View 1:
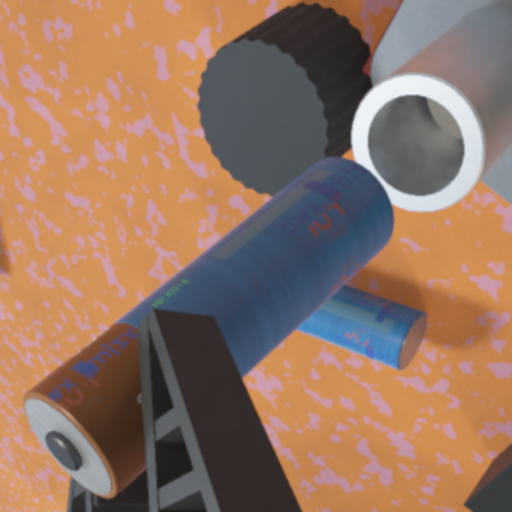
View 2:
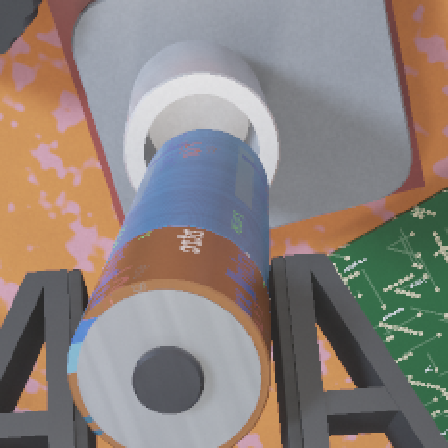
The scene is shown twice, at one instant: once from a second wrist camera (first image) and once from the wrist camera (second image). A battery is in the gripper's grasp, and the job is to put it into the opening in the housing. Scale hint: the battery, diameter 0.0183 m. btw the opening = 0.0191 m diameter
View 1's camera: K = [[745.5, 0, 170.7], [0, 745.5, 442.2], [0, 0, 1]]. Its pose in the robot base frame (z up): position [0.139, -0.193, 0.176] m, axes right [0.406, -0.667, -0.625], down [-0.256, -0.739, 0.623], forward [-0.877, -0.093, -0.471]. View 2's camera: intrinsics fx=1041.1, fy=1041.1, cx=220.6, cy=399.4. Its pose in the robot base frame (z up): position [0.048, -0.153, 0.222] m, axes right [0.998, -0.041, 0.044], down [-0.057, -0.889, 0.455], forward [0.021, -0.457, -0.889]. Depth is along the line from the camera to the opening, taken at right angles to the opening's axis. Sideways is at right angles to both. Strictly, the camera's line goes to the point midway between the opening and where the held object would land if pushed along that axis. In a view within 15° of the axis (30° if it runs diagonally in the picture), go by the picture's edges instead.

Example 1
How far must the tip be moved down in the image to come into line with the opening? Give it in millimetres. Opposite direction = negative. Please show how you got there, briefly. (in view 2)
Tip at (206,191), opening at (201,152)
Gap along the axis ≈ 23.6 mm
Pushed straight in, it lands at (201,152)
Its miss has a component of 0.5 px up in the image
Scale that way ≈ 6.04 px/mm
Offset = 0.5 / 6.04 = 0.1 mm
Answer: 0.1

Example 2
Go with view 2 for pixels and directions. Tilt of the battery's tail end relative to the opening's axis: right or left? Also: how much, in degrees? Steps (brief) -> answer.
Tip at (206,191)
50 mm back along its center line: (181,316)
If it were straight, that would be at (221,327)
The difference has a component of 40.5 px left
At about 9.77 px/mm, that's 40.5 / 9.77 = 4.1 mm
Its tail end leans asin(4.1 / 50) = 5° that way, so its tip points right
Answer: left, 5 degrees

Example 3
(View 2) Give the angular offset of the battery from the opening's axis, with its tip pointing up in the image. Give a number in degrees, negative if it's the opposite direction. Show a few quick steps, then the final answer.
Tip at (206,191)
50 mm back along its center line: (181,316)
If it were straight, that would be at (221,327)
The difference has a component of 10.8 px up in the image
At about 9.04 px/mm, that's 10.8 / 9.04 = 1.2 mm
Its tail end leans asin(1.2 / 50) = 1° that way, so its tip points down in the image
Answer: -1
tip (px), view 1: (347,207)
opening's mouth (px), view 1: (413,147)
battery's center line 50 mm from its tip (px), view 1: (144,382)
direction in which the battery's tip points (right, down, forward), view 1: [0.67, -0.62, 0.40]
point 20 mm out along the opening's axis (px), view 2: (205,185)
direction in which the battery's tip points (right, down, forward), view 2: [0.04, -0.43, 0.90]
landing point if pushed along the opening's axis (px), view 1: (413,147)
